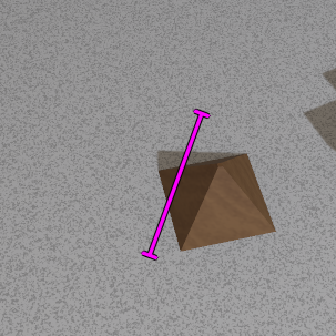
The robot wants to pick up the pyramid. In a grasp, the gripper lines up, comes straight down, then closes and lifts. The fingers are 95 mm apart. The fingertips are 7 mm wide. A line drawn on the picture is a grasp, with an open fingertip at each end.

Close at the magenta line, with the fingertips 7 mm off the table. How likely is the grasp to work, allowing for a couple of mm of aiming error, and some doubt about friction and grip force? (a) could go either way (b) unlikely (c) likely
b
